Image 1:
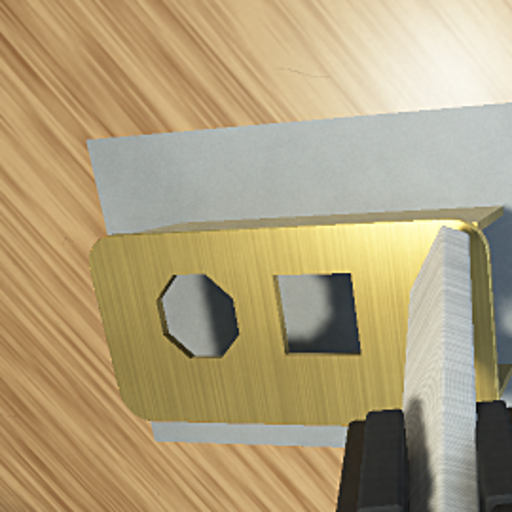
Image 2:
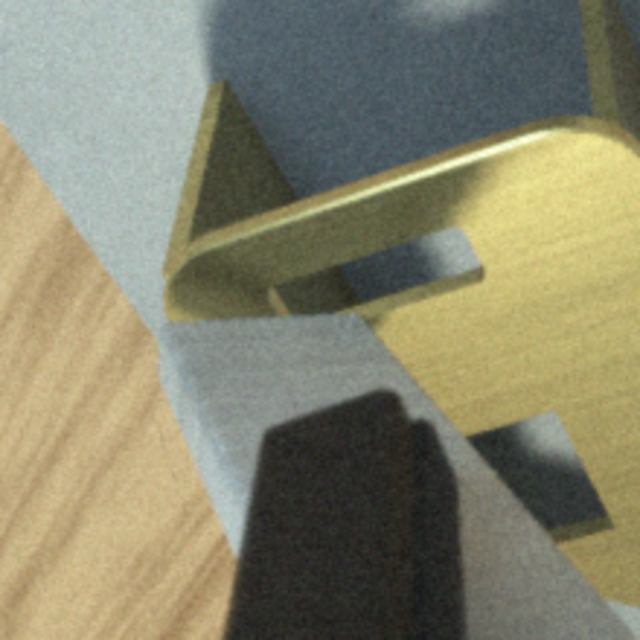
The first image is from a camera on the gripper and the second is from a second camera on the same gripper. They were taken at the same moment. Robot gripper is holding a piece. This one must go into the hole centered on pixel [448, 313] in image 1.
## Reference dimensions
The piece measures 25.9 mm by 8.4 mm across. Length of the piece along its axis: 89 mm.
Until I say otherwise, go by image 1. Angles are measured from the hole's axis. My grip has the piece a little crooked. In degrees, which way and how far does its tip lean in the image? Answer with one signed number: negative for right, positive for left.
13°
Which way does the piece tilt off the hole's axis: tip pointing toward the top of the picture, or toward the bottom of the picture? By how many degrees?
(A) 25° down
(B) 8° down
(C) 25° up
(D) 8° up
C
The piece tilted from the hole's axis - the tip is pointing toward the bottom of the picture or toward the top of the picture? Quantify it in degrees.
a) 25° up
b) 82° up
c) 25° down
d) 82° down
a
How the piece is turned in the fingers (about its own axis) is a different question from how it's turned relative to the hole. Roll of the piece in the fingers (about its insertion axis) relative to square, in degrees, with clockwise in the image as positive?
24°
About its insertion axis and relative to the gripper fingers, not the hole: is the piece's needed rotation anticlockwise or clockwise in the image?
anticlockwise
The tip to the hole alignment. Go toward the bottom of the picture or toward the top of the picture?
down
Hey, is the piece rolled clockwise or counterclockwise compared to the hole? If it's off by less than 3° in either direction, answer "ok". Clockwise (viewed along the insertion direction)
clockwise
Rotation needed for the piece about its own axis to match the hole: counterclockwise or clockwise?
counterclockwise
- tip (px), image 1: (438, 264)
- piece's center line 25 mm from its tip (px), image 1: (437, 323)
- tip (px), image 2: (261, 348)
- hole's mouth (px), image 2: (375, 284)
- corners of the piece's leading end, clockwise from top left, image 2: (158, 321), (362, 311), (359, 374), (158, 386)
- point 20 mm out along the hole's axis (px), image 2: (366, 397)
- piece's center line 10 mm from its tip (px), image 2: (279, 377)
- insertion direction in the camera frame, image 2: [0.03, -0.66, 0.75]
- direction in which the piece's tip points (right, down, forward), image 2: [-0.30, -0.32, 0.90]
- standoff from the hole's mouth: 5.1 mm
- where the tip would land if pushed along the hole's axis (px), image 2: (265, 321)
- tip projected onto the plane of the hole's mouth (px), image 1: (443, 261)
